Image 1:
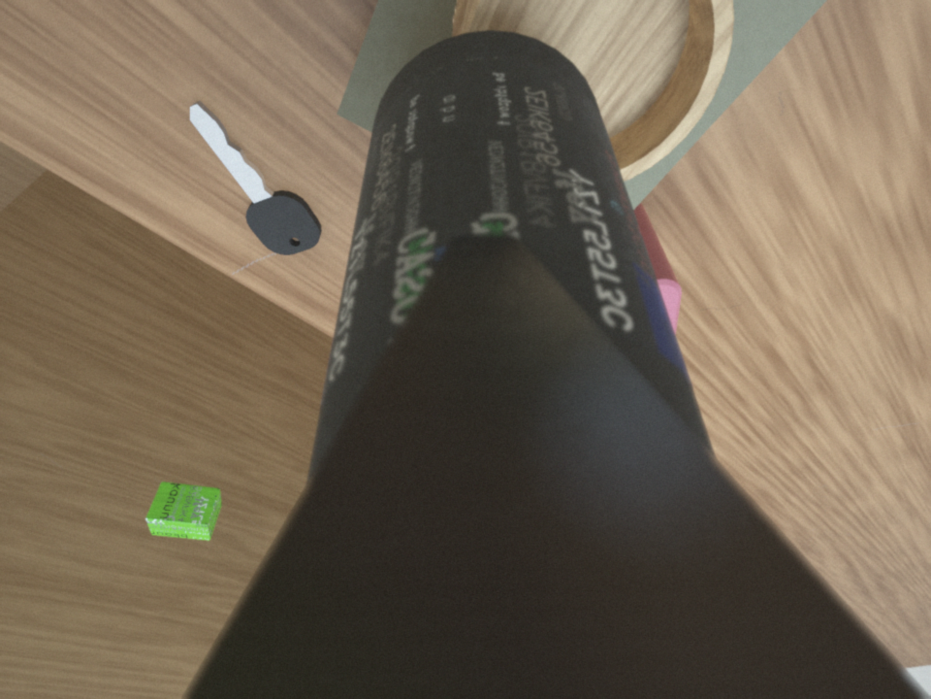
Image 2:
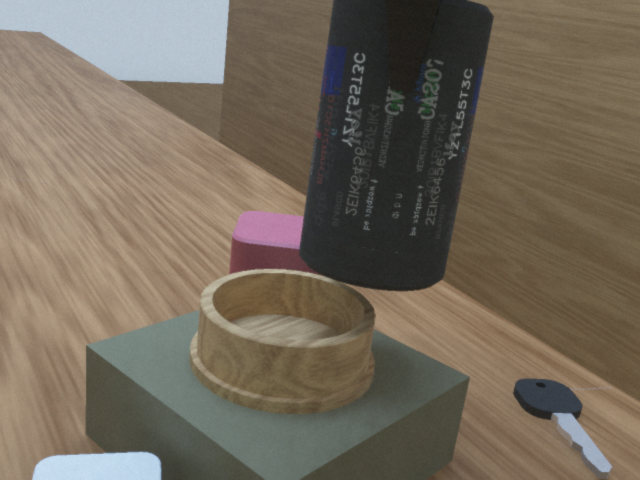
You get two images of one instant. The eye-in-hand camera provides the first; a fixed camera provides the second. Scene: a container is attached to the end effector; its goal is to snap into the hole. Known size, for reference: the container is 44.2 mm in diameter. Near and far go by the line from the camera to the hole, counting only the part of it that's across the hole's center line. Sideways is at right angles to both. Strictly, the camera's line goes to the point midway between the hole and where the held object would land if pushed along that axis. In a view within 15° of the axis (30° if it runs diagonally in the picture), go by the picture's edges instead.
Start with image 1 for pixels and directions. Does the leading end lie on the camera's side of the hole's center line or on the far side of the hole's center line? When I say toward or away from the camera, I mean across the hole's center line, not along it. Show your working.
Image 1: leading end at (486, 149), hole at (593, 74)
Image 2: leading end at (370, 268), hole at (288, 303)
Let g be the gap along the axis, d the offset away from image 1's camera, and s the offset to the right in image 1
s ≈ -23.7 mm
In image 1 it looks 0.2 mm out along the axis: 0.39 g + 0.89 d + 0.24 s = 0.2
In image 2 it looks 13.2 mm out along the axis: 0.91 g + 0.42 d - 0.06 s = 13.2
Solving: g = 12.4 mm, d = 1.2 mm
=> far side

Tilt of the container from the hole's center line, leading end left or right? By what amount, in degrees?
right, 2 deg

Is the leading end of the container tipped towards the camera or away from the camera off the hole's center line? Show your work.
Leading end at (486, 149)
20 mm back along its center line: (490, 214)
If it were straight, that would be at (490, 205)
The difference has a component of 9.0 px away from the camera
At about 5.1 px/mm, that's 9.0 / 5.1 = 1.8 mm
Its tail end leans asin(1.8 / 20) = 5° that way, so its leading end points towards the camera
=> towards

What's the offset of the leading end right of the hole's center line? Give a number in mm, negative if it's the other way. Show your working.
Leading end at (486, 149), hole at (593, 74)
Gap along the axis ≈ 12.4 mm
Pushed straight in, it lands at (483, 122)
Its miss has a component of 118.8 px left
Scale that way ≈ 5.01 px/mm
Offset = 118.8 / 5.01 = 23.7 mm
=> -23.7

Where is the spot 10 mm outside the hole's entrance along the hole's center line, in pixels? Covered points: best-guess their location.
(602, 93)

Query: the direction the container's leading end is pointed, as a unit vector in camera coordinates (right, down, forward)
[-0.01, -0.80, 0.60]

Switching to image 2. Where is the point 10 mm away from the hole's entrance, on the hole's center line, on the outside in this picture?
(292, 272)

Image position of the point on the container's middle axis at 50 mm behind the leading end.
(397, 102)

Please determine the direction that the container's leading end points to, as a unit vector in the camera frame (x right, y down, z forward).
[-0.14, 0.96, 0.25]

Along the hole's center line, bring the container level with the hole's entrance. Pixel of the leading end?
(364, 305)

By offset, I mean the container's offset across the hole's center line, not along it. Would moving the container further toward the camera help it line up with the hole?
Yes

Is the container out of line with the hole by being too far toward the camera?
No
